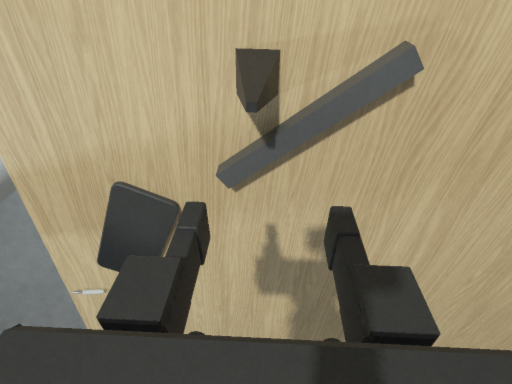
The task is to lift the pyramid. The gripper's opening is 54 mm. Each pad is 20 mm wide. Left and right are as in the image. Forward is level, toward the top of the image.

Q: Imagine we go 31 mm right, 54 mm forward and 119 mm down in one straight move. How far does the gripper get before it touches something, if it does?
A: About 88 mm
